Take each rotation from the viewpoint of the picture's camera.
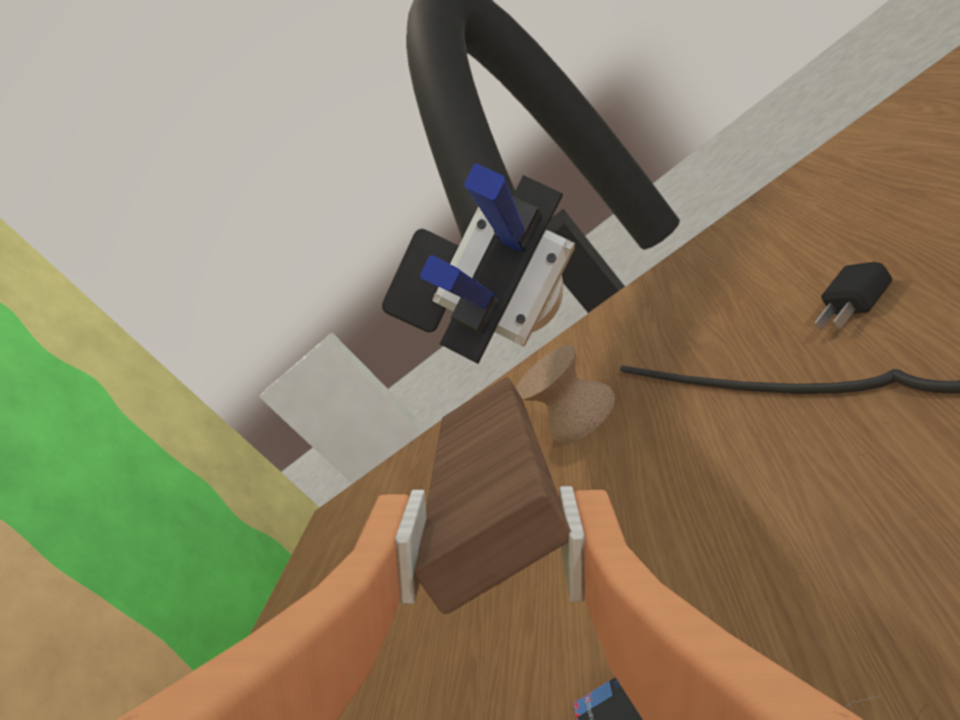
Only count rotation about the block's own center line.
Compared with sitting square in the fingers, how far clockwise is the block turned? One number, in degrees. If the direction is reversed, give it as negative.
-30
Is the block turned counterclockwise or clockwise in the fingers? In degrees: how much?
30 deg counterclockwise
